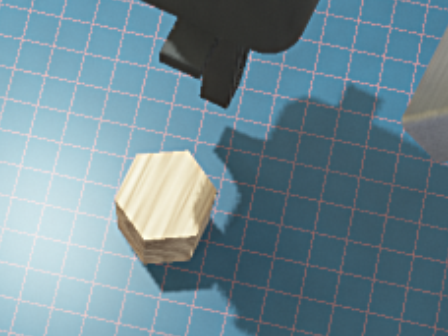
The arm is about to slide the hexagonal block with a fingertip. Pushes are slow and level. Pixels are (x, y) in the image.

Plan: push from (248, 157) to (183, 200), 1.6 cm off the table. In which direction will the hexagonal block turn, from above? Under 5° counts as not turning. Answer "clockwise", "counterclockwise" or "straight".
straight
